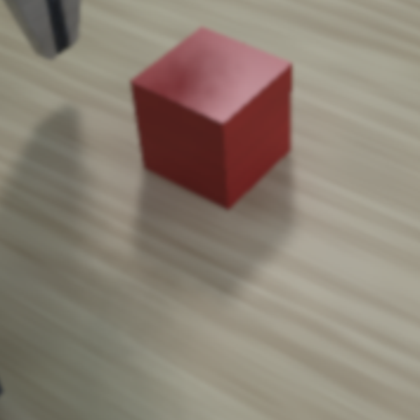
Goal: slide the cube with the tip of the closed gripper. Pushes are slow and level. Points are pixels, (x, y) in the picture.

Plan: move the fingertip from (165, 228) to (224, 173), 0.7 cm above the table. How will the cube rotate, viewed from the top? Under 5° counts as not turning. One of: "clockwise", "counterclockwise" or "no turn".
counterclockwise
